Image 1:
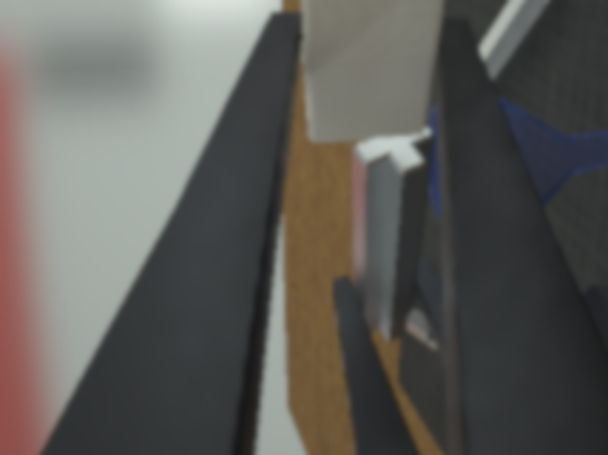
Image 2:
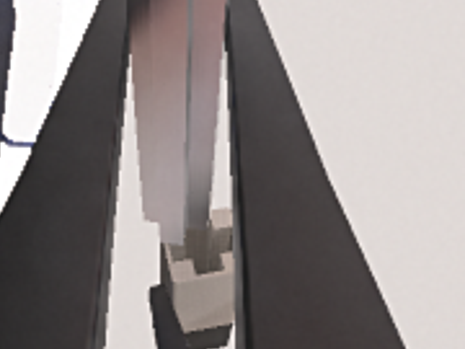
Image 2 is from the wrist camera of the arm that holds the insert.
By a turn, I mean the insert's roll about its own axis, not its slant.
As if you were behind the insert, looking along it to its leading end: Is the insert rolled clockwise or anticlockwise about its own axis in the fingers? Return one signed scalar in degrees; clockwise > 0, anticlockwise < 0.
9
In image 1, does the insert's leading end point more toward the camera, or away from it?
Toward
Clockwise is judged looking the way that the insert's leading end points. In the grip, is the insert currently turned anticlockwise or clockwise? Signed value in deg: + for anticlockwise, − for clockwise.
-9
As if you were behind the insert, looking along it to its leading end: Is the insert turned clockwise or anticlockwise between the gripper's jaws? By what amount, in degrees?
Clockwise, 9 deg
